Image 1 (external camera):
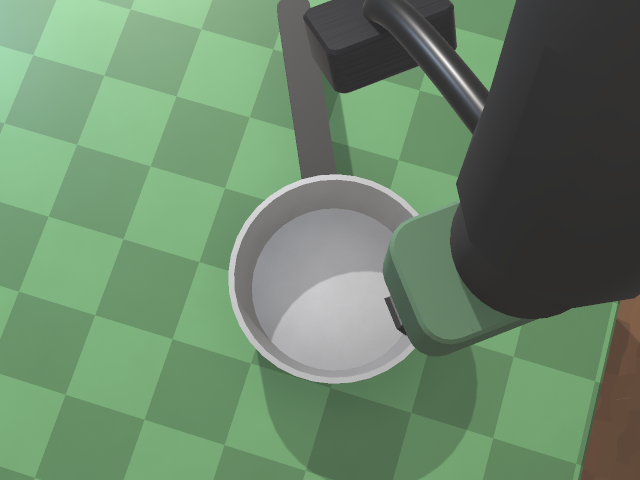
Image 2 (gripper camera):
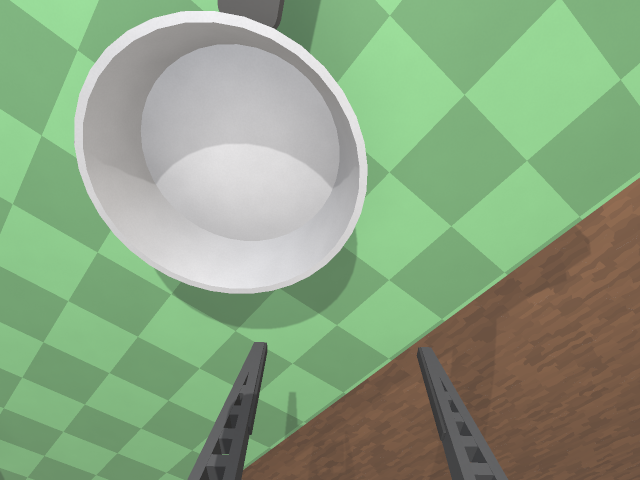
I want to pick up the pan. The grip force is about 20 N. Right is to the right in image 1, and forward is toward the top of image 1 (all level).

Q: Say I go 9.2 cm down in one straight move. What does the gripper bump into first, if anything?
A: The pan
